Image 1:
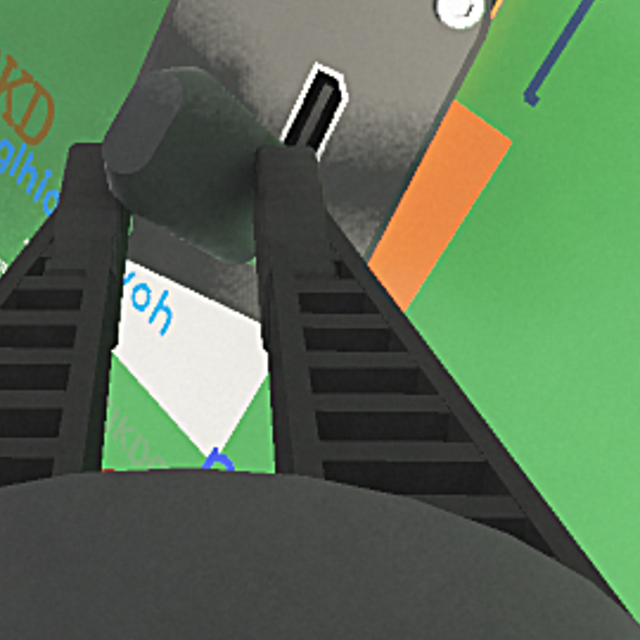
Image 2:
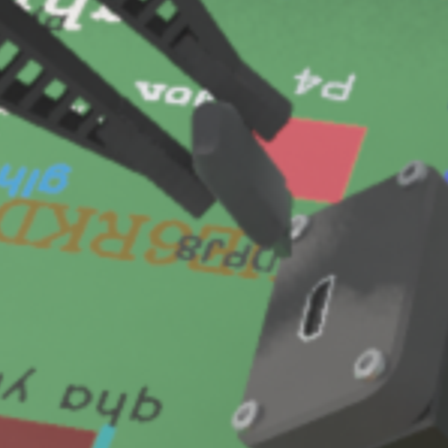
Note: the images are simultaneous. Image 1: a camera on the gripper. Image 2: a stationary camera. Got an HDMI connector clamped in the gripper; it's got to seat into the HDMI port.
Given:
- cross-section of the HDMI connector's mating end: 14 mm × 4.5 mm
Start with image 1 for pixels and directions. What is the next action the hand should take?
Tilt the HDMI connector's back end 13 degrees right and 28 degrees down in the image, pivoting on its tip. Move the HDMI connector 4 mm right and 11 mm up in the image. Then guide it straight in.
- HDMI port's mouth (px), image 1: (312, 121)
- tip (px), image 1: (274, 219)
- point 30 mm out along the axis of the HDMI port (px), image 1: (296, 175)
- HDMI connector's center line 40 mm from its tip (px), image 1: (161, 136)
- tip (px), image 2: (281, 227)
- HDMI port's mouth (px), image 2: (316, 309)
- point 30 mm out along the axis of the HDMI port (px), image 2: (218, 215)
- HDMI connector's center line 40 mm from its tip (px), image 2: (215, 139)
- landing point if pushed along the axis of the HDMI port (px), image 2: (324, 268)
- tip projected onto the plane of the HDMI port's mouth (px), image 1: (283, 193)
